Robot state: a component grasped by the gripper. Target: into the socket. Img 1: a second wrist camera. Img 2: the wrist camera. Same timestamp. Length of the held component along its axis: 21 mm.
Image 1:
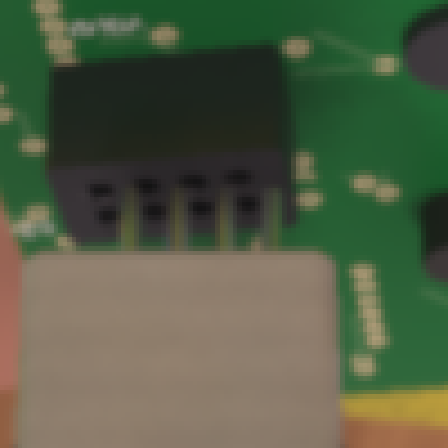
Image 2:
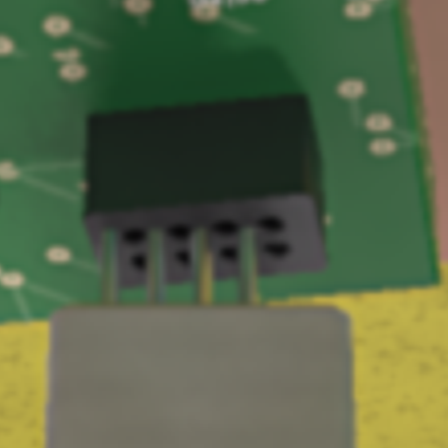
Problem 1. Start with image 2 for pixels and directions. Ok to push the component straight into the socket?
No. Tilt the component's tail end 3 degrees to the near side, pivoting on its tip. Roll it 9 degrees counterclockwise, as seen from its tail end. Shift the component 1.6 mm right. Then slide it straight in.
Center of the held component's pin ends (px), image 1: (201, 205)
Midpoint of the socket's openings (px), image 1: (173, 198)
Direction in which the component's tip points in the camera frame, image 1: [0.01, -0.80, 0.60]
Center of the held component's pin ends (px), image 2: (178, 245)
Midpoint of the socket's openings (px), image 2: (206, 243)
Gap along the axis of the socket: 0.3 mm
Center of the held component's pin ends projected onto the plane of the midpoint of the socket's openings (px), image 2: (178, 241)
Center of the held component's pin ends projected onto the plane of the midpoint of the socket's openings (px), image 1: (201, 201)
